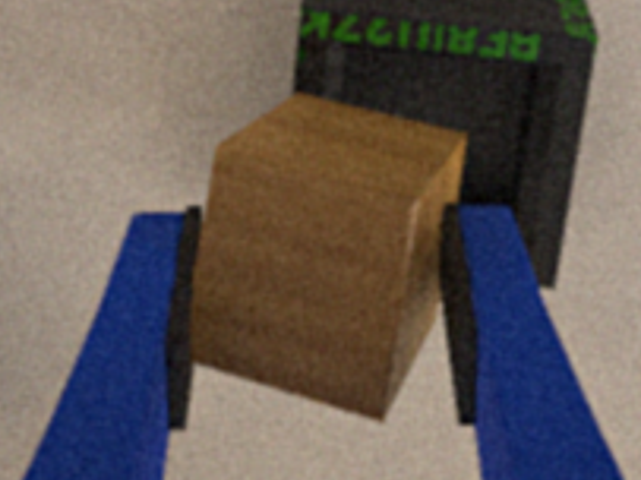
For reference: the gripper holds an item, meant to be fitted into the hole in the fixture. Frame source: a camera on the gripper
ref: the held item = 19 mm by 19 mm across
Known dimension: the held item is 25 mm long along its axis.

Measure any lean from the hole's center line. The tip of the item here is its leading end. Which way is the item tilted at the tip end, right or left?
Right

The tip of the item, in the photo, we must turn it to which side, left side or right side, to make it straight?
left

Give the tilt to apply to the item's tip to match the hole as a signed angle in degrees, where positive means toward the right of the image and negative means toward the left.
-13°

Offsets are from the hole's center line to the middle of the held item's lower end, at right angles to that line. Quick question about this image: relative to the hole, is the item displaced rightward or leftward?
It's displaced leftward.

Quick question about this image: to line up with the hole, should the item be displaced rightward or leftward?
It should be displaced rightward.

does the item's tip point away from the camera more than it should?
yes

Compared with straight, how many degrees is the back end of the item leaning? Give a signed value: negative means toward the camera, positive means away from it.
-21°

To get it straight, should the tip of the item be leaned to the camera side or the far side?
Lean it 21° to the camera side.

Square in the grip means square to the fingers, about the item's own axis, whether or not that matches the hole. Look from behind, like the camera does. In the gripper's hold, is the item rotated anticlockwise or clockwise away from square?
It's rotated clockwise by 10 degrees.

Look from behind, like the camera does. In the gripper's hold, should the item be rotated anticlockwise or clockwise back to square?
It should be rotated anticlockwise by 10 degrees.

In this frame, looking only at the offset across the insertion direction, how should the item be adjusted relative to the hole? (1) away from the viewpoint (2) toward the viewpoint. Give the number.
2
